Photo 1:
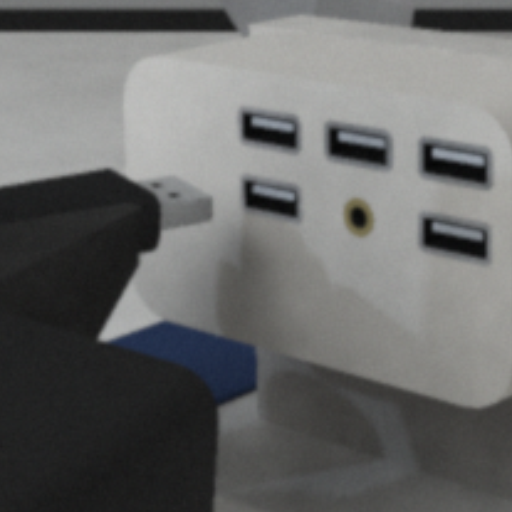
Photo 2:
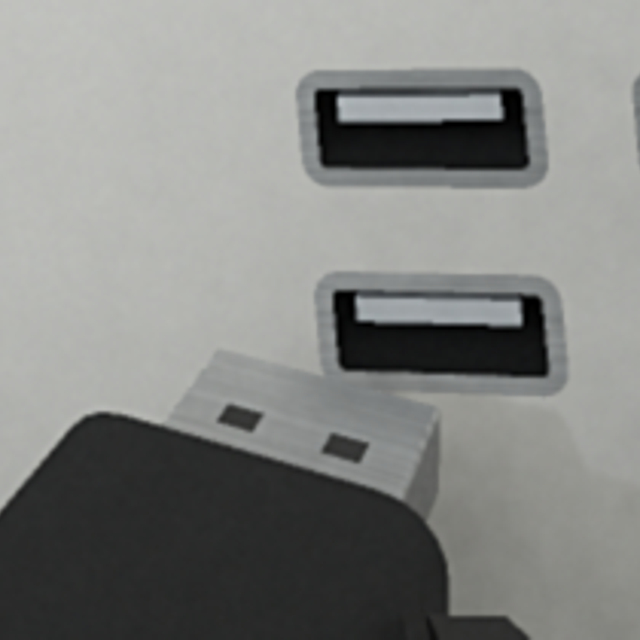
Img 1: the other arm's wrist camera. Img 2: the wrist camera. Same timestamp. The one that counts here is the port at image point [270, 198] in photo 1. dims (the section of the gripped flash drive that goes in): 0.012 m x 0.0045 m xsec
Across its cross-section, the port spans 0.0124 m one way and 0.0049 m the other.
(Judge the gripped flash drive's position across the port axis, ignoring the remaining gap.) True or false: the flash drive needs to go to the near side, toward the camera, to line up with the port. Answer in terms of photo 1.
True

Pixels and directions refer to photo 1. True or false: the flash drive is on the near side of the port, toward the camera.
False

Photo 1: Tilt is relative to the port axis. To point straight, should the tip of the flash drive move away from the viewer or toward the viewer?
away

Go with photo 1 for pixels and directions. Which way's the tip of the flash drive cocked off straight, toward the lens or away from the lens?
Toward

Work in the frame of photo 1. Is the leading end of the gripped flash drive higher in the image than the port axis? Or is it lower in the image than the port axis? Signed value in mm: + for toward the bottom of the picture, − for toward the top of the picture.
-3.9

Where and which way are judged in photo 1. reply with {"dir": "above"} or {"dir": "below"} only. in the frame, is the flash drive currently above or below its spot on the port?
{"dir": "above"}

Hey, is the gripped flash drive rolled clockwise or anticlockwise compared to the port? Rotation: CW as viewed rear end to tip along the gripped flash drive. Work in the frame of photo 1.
clockwise

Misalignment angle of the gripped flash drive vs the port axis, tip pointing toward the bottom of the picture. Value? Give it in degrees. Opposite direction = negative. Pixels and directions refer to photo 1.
4

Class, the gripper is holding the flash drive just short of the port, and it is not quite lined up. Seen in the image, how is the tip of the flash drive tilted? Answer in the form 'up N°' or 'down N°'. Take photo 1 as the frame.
down 4°

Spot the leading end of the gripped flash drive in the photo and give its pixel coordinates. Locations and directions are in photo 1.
x=193, y=197

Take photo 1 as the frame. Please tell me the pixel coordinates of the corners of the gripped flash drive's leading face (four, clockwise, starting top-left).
x=174, y=174, x=214, y=196, x=212, y=221, x=172, y=199

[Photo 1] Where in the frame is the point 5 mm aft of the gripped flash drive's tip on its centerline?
x=168, y=202

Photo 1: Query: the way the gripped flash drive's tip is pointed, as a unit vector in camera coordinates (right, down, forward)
[0.82, -0.14, 0.55]

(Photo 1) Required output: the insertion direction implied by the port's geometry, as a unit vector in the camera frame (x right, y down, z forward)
[0.70, -0.18, 0.69]

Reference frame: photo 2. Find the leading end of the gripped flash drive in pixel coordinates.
x=324, y=417

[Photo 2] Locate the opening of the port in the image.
x=439, y=332

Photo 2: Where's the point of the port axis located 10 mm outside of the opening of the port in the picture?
x=434, y=426

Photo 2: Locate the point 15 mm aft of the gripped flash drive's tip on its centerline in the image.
x=222, y=601

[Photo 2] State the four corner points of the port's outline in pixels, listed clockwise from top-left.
x=330, y=288, x=542, y=293, x=551, y=378, x=338, y=371

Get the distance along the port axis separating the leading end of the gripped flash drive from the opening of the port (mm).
13.5 mm

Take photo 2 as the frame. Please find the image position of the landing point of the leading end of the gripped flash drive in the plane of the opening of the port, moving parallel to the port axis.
x=347, y=294

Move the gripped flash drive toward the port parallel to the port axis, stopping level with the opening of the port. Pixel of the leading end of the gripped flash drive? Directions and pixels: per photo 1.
x=248, y=182

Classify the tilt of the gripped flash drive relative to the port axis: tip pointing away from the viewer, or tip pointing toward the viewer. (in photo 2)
toward

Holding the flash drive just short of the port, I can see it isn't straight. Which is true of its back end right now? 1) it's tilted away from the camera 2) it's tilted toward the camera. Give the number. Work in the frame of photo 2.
1
